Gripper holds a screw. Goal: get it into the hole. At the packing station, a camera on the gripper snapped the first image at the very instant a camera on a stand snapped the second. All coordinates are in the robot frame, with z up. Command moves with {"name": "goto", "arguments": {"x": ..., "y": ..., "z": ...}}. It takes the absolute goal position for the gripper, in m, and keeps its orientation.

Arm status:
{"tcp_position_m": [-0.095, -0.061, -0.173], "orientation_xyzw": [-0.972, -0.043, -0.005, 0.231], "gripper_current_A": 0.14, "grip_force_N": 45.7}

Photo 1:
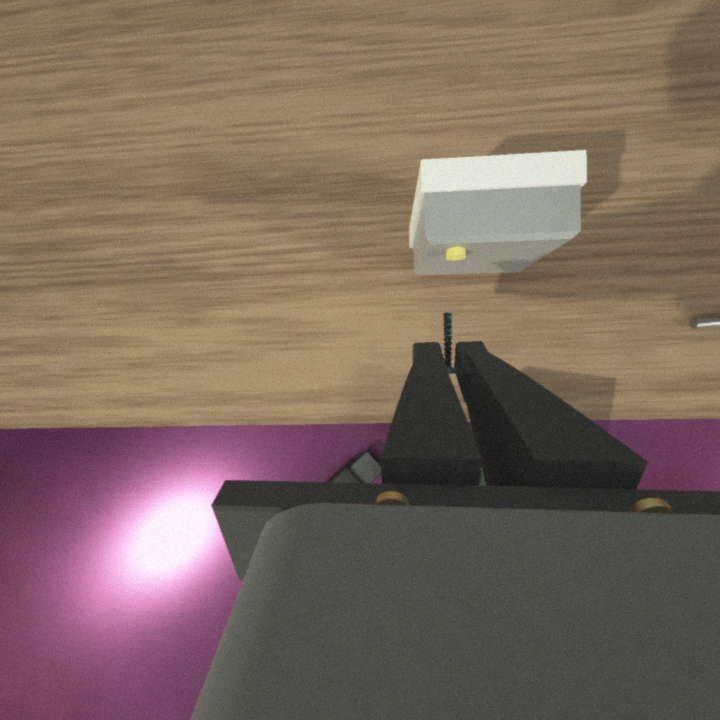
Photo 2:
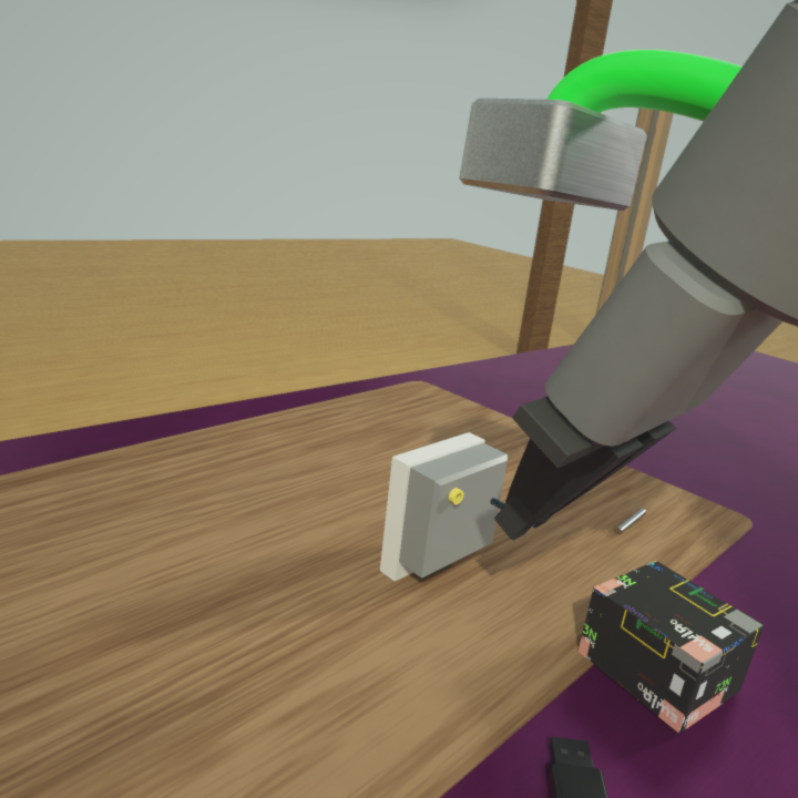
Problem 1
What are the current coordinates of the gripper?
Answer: [-0.095, -0.061, -0.173]
